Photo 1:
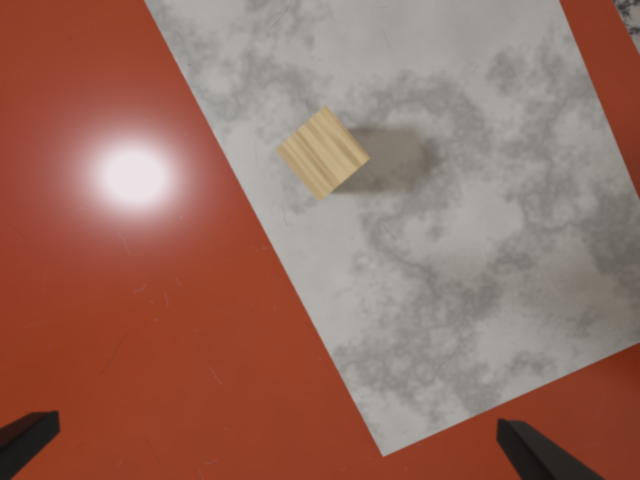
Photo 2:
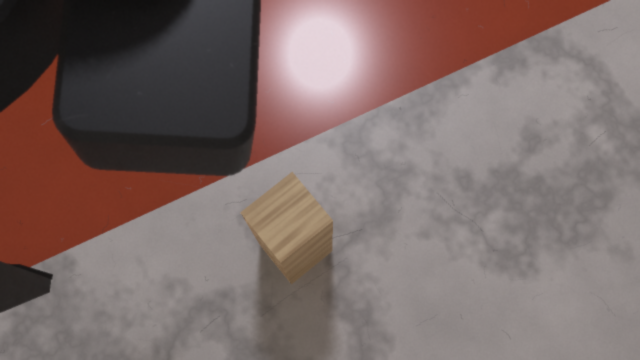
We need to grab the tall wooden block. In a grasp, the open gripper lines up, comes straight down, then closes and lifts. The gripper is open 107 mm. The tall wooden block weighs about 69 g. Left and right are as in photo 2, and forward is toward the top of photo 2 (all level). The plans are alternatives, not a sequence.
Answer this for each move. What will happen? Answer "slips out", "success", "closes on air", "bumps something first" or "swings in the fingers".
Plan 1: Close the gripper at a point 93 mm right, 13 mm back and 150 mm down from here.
slips out
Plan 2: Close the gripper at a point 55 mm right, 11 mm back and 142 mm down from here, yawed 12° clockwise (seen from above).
slips out
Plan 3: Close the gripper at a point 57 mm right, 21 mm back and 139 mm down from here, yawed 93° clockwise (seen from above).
slips out
